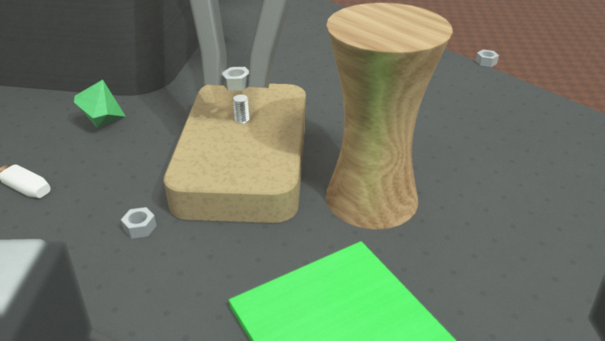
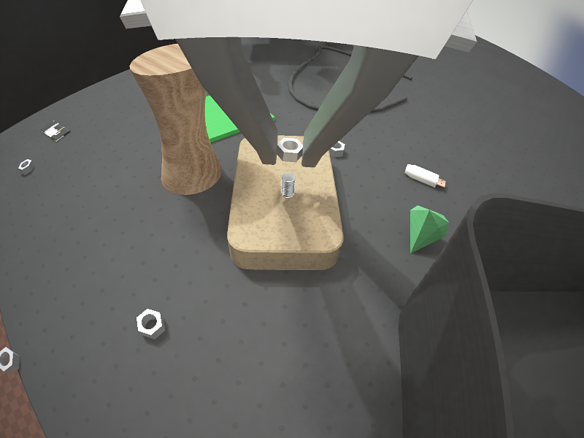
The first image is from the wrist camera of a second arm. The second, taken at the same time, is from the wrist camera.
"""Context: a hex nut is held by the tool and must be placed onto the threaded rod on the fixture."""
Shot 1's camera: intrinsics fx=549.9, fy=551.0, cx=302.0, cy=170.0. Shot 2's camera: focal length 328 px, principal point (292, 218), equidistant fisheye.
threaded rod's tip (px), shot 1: (240, 98)
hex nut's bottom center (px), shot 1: (237, 85)
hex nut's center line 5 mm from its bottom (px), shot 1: (236, 76)
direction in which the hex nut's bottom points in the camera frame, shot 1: [0.05, 0.81, 0.58]
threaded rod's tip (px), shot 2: (288, 176)
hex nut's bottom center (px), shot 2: (289, 154)
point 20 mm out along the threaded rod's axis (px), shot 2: (290, 148)
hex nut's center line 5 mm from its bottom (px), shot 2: (290, 147)
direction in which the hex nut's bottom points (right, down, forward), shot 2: [-0.11, 0.63, 0.77]
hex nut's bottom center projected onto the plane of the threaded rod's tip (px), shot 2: (288, 169)
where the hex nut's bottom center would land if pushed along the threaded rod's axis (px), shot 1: (239, 104)
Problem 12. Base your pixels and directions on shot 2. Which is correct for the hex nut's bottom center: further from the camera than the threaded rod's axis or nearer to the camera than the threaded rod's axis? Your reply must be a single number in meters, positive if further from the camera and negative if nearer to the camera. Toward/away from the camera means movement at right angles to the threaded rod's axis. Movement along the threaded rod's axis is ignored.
0.0063
